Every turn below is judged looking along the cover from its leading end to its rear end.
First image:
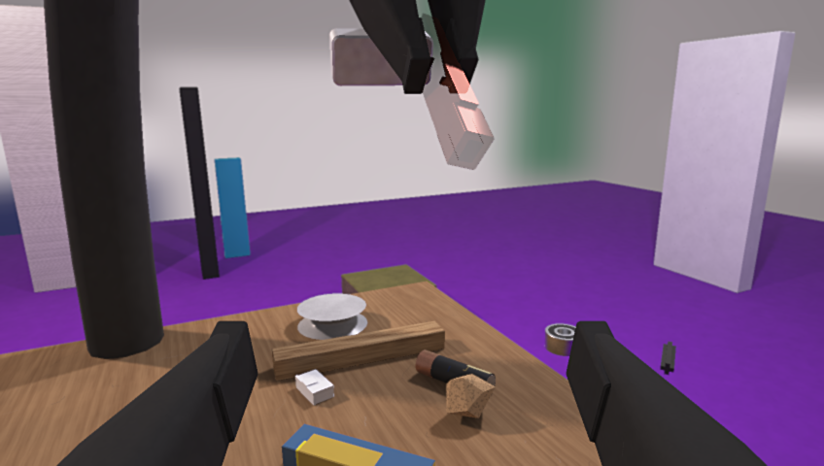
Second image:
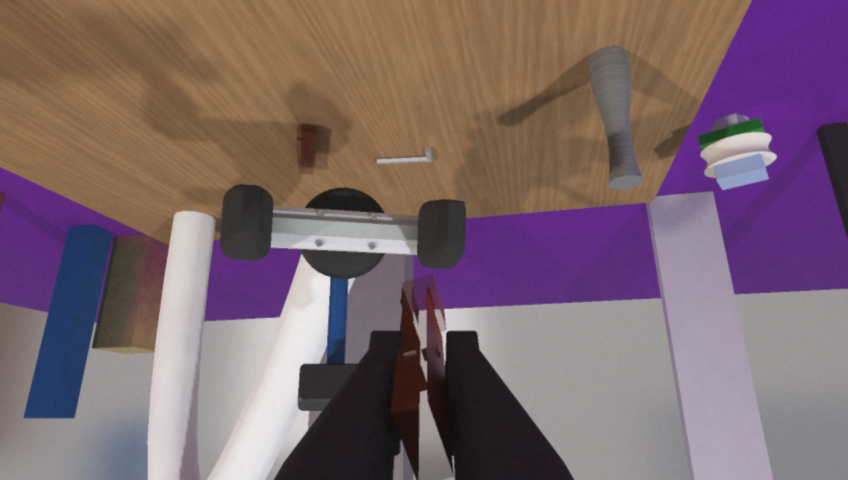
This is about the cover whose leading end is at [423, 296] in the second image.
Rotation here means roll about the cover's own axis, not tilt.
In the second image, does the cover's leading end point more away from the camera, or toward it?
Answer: Away
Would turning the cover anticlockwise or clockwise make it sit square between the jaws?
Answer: Anticlockwise
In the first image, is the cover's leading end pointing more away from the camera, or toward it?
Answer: Toward
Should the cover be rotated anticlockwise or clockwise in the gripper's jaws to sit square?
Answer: Anticlockwise
